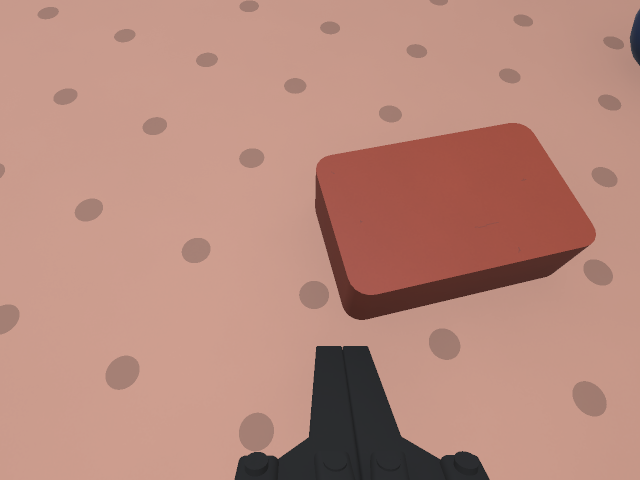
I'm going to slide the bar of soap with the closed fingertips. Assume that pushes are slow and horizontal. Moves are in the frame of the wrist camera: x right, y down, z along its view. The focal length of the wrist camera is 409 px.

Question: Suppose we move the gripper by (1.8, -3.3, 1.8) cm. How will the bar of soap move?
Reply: It slides, and turns clockwise by about 20° (seen from above).
